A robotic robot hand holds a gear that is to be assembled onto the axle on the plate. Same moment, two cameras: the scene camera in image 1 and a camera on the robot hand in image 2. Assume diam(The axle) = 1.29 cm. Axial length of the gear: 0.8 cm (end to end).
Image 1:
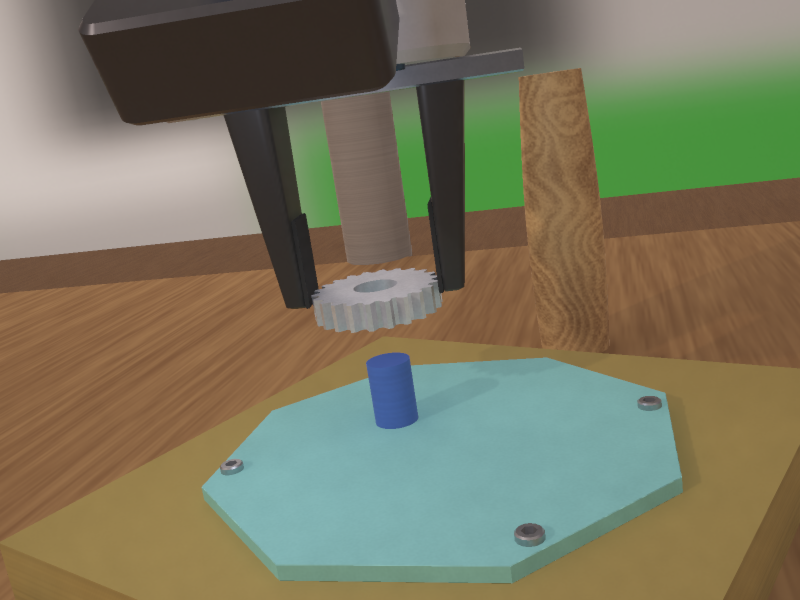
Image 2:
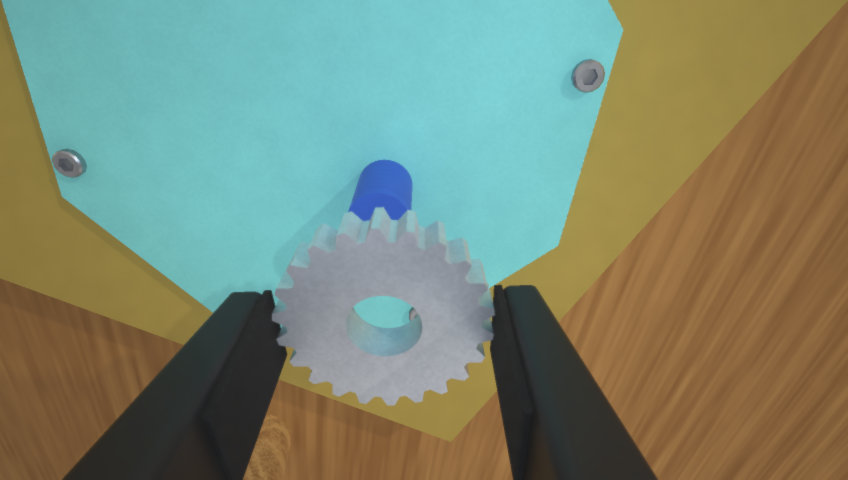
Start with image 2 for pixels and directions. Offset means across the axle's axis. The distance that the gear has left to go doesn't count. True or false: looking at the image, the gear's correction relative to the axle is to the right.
False

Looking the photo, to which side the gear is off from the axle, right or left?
Right

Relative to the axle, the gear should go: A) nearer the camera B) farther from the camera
A
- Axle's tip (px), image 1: (387, 360)
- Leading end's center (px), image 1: (379, 310)
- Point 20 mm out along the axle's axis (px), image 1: (377, 294)
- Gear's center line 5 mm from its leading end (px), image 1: (376, 295)
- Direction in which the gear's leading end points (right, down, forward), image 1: [0.15, 0.95, 0.27]
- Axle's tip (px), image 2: (378, 222)
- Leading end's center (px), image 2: (387, 300)
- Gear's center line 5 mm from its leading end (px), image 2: (385, 316)
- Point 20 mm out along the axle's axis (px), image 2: (368, 278)
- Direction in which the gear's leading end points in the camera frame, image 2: [0.00, -0.47, 0.88]
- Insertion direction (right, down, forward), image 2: [0.00, -0.50, 0.87]
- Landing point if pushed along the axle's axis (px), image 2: (391, 264)
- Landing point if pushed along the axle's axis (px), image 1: (385, 349)
